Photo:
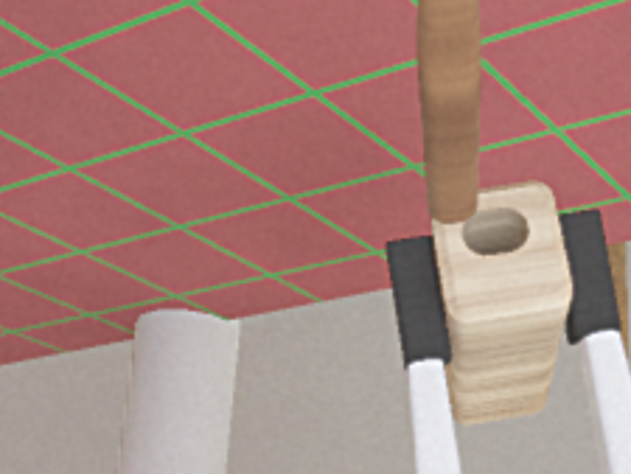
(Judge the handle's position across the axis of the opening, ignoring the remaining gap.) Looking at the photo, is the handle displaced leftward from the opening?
Yes
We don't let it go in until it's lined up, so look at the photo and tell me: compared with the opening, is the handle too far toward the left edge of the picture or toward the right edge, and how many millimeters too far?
Toward the left edge, 8 mm
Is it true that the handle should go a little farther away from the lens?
Yes
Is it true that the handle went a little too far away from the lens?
No
